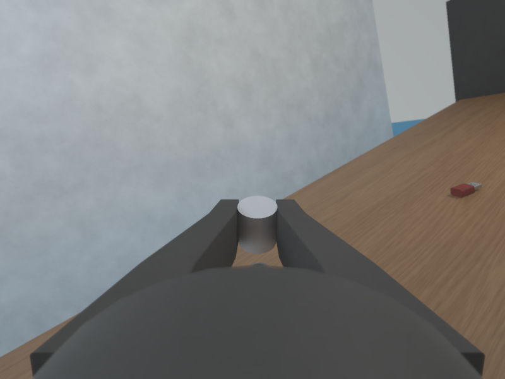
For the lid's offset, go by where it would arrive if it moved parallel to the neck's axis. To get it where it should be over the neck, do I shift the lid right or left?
left
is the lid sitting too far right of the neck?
yes
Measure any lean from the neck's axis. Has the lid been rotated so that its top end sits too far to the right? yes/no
yes
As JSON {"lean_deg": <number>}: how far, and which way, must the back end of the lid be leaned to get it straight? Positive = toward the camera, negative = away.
{"lean_deg": -17}
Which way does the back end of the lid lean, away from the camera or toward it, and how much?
Toward the camera, 17 degrees.
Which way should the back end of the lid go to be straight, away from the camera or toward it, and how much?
Away from the camera, 17 degrees.
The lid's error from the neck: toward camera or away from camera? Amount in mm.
Away from camera, 5 mm.
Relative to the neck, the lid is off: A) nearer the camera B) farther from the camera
B
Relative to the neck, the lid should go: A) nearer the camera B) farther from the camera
A
